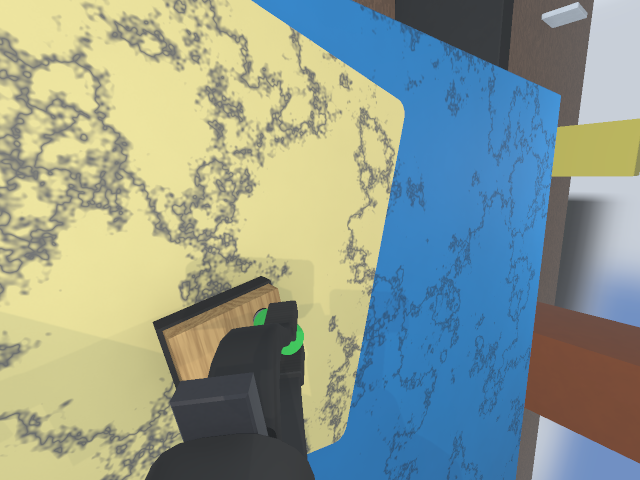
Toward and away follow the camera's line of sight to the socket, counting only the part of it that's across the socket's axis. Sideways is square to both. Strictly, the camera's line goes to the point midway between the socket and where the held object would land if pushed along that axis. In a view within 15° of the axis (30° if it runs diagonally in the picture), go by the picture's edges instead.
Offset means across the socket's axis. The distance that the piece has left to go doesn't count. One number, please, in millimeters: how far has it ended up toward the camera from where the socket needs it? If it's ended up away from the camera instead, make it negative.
+1.6 mm

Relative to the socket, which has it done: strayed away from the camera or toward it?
toward

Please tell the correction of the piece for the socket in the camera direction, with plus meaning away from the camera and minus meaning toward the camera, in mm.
+1.6 mm
